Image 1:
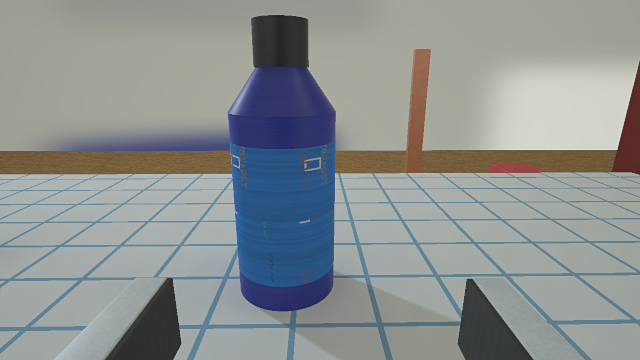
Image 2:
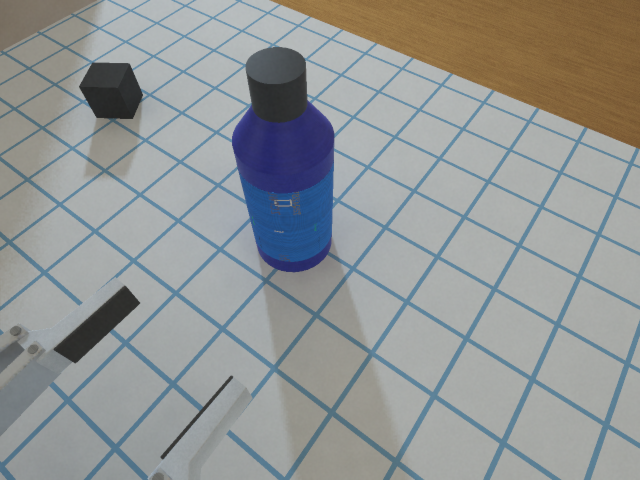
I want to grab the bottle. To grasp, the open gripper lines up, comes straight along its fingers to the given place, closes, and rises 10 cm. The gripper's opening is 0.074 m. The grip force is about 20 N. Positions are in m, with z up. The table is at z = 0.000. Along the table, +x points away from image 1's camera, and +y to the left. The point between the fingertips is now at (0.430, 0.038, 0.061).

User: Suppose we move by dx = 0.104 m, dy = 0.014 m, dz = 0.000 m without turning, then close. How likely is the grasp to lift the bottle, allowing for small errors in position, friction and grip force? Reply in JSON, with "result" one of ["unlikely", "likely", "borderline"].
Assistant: {"result": "likely"}
